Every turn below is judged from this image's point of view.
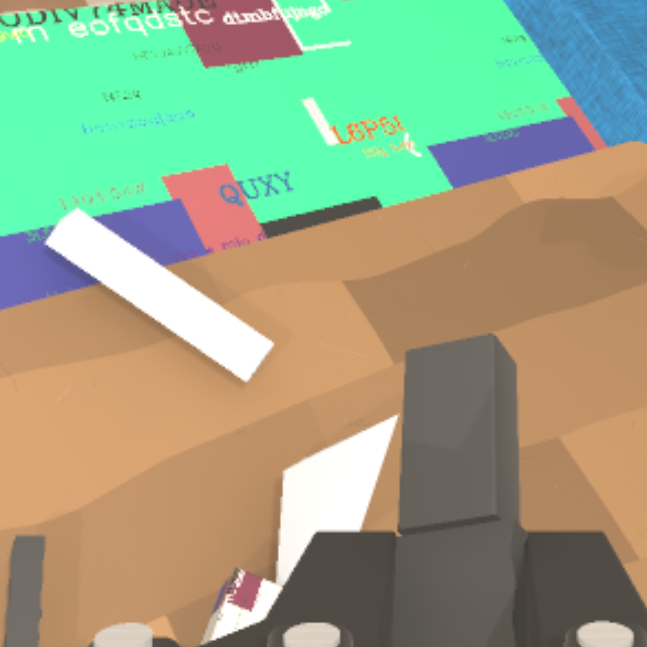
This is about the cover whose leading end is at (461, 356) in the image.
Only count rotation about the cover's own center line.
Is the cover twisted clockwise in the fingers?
no
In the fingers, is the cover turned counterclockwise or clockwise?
counterclockwise
